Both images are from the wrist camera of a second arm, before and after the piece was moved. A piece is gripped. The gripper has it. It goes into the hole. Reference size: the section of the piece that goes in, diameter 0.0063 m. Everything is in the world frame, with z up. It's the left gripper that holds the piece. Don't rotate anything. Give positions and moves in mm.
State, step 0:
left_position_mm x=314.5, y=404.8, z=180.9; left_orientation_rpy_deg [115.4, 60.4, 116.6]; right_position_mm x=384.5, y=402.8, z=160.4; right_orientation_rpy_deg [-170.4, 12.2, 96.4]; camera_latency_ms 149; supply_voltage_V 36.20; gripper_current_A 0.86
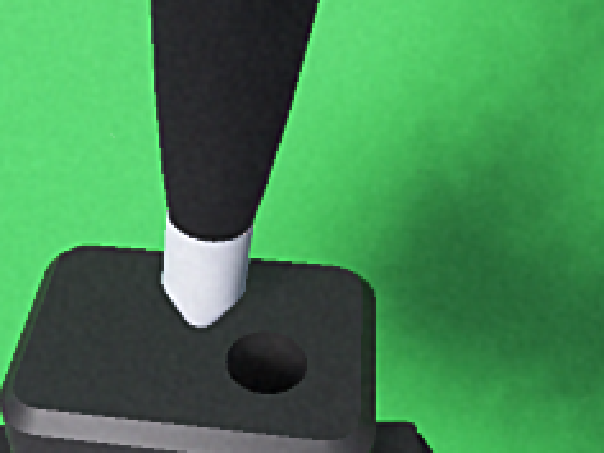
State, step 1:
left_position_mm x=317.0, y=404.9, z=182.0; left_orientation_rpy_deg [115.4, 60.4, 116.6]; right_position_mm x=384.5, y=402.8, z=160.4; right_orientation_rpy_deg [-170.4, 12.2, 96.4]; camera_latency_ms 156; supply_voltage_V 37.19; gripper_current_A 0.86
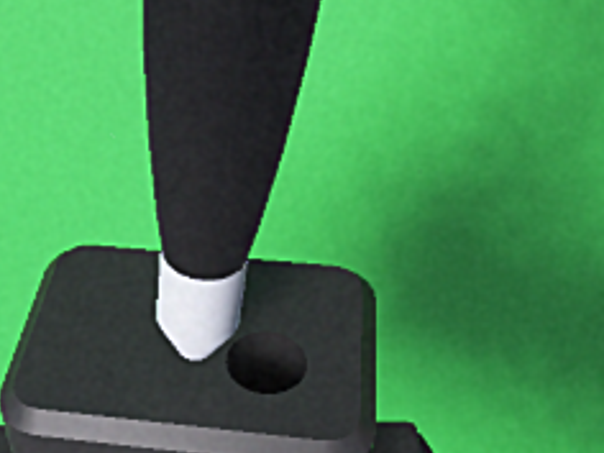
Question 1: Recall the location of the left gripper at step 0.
x=314.5, y=404.8, z=180.9

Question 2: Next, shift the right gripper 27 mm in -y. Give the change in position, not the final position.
x=0.0, y=-27.0, z=0.0
